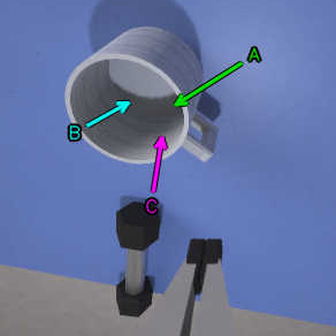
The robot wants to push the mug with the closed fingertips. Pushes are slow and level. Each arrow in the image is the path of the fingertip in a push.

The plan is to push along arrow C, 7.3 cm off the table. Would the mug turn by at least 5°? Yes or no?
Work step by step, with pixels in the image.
The push goes from (153, 190) to (161, 138).
In the image, it goes mostly up.
The center of mass is at (151, 94). Projected to the push's height, it's at (137, 116).
The push's line passes right of the center of mass.
Pushing up, right of the center of mass, turns it counterclockwise.
Answer: Yes
